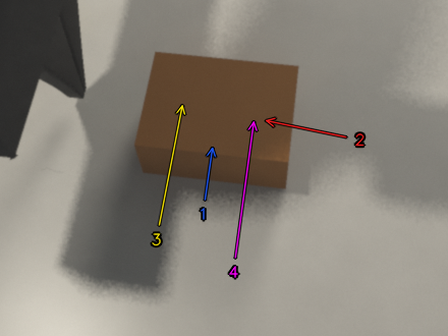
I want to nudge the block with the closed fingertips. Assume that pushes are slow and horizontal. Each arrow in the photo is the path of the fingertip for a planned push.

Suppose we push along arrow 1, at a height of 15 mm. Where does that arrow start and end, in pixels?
From [204, 200] to [212, 148]

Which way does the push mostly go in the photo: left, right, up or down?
up

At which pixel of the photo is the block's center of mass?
[220, 119]

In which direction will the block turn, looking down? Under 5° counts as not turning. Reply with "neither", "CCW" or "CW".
neither
